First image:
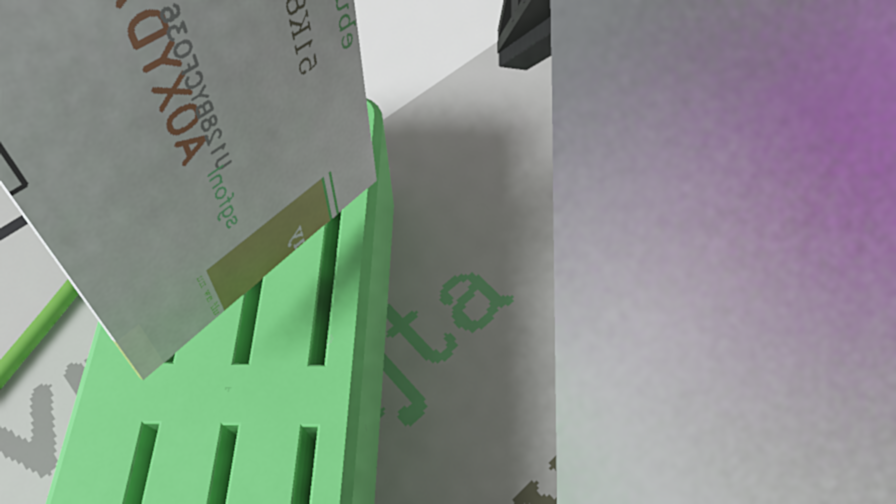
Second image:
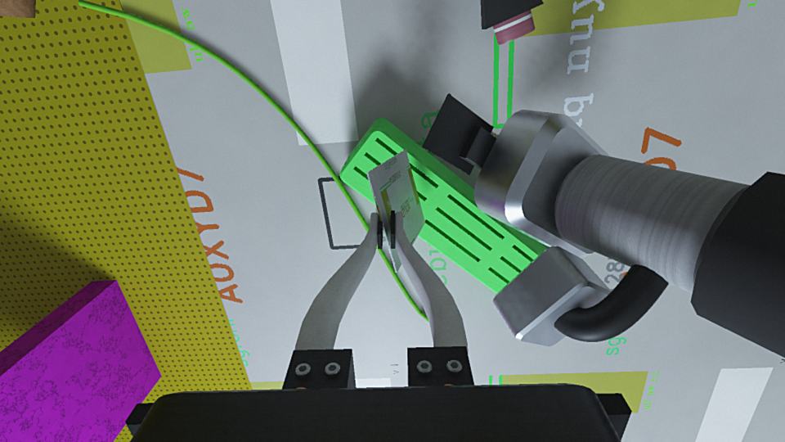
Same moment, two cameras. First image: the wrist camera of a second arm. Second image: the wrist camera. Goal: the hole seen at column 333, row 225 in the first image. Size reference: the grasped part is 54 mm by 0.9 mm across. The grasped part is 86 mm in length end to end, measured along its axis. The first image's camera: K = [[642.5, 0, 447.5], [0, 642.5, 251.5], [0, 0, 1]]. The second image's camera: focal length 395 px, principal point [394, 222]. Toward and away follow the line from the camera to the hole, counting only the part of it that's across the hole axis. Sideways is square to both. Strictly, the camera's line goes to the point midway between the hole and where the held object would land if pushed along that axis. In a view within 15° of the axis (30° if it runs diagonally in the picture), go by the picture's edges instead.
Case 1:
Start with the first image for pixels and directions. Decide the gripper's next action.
Swing the grasped part's rear end 5 deg left and 13 deg closer to the camera, pivoting on its tip. Roll it 35 deg counterclockwise, as seen from its rear end. Shift the grasped part 12.6 mm right and 8.8 mm farther from the camera. Then push it straight in.
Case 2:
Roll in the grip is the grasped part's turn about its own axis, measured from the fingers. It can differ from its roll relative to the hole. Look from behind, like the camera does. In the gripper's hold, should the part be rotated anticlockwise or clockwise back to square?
It should be rotated clockwise by 14 degrees.
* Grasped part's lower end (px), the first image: [273, 267]
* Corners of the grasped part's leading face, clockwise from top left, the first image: [147, 371], [368, 183], [372, 185], [151, 374]
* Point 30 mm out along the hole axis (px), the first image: [303, 126]
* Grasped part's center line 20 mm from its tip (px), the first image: [245, 181]
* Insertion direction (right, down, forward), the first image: [-0.01, 0.47, 0.89]
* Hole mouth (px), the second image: [407, 163]
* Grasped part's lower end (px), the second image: [415, 186]
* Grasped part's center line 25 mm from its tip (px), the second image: [407, 195]
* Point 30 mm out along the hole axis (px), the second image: [406, 177]
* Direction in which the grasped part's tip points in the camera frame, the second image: [0.24, -0.30, 0.92]
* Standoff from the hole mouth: 8.5 mm
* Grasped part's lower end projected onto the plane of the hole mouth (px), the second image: [415, 182]
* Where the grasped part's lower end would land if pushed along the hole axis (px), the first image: [284, 287]
